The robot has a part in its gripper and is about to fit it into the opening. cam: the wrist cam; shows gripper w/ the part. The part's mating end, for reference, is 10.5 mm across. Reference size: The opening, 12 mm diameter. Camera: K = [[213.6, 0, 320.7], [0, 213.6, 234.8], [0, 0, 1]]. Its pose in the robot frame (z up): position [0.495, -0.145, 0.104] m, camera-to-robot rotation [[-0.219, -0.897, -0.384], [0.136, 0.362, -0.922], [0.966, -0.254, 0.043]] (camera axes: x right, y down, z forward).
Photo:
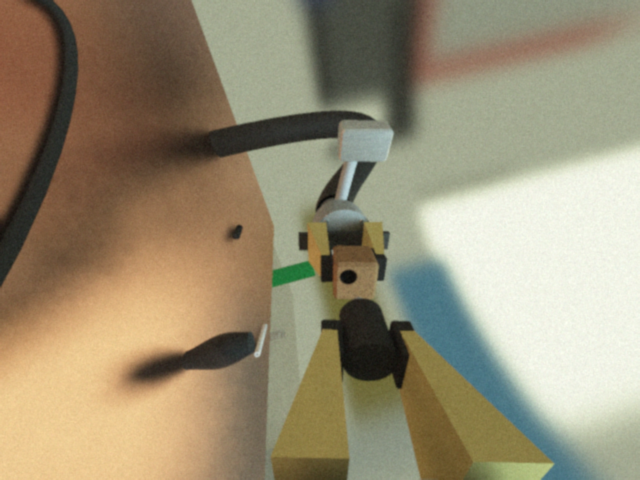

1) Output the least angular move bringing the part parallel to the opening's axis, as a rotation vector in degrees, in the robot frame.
[0, 0, 0]

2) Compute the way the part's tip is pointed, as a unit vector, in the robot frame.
[0.00, -0.99, 0.16]

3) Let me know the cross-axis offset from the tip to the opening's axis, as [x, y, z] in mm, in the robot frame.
[-1.5, -0.4, -2.7]

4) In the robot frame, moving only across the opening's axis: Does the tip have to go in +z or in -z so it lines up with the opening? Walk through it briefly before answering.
Move right ≈ -2.7 mm, along [-0.01, 0.16, 0.99]
Move away from the camera ≈ 1.6 mm, along [-1.00, 0.00, -0.01]
z: -2.7 × 0.99 + 1.6 × -0.01 = -2.7 mm
Final answer: -z
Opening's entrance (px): (348,277)
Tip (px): (358,304)
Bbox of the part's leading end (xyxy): [349, 297, 367, 311]
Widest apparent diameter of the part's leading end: 18 px
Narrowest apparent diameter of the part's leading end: 14 px
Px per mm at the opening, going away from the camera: 1.2
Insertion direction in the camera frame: [0.02, -0.40, 0.92]
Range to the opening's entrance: 14.8 cm
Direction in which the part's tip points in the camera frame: [0.02, -0.40, 0.92]
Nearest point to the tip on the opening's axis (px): (353,307)
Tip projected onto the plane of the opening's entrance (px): (352,274)
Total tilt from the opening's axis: 0 degrees
